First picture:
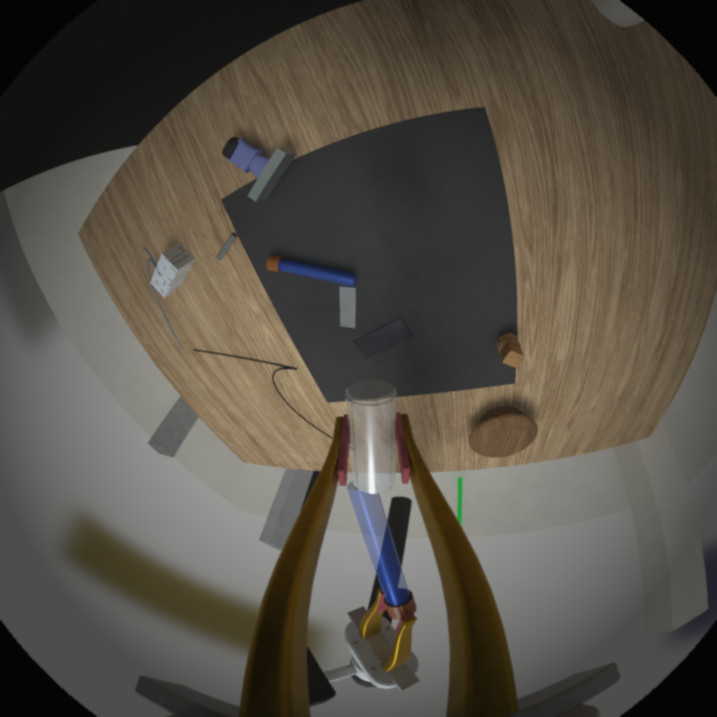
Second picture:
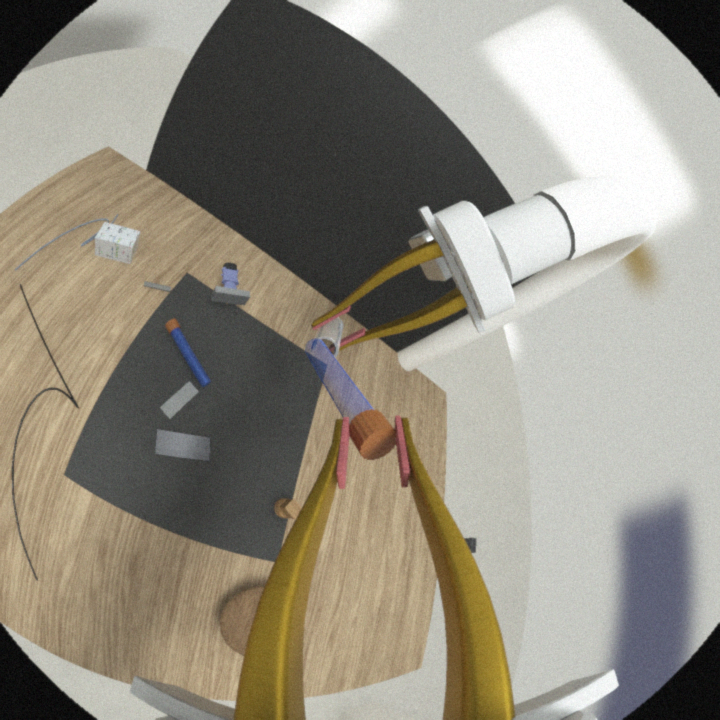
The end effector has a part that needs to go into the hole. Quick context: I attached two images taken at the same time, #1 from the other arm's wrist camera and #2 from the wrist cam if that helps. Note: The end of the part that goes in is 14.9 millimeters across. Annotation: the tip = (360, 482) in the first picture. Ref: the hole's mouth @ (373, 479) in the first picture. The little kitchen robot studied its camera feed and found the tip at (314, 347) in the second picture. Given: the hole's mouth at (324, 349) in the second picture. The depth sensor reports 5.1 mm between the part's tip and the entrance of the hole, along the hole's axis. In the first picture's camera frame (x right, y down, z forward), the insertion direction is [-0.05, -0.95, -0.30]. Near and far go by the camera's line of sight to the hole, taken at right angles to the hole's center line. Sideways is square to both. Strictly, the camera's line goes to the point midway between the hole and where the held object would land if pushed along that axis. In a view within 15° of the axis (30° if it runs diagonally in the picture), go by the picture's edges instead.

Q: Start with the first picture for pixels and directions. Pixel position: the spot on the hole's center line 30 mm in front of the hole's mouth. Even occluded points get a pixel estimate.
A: (374, 517)

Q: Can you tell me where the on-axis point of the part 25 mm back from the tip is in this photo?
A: (373, 522)

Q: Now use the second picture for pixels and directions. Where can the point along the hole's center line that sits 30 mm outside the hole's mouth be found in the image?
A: (318, 369)

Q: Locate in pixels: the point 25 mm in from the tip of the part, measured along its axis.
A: (324, 363)

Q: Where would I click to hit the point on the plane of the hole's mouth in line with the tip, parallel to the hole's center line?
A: (315, 344)

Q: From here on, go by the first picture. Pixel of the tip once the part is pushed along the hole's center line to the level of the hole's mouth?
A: (360, 475)

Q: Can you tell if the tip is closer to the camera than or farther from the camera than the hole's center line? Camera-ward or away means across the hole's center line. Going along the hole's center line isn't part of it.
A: farther

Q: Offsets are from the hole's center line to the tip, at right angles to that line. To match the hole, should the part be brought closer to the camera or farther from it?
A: Closer

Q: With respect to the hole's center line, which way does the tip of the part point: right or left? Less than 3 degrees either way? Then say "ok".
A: left

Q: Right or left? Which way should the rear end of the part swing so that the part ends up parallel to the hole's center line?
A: left

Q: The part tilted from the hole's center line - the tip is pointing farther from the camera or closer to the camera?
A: farther

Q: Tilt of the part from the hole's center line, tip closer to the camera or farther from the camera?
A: farther
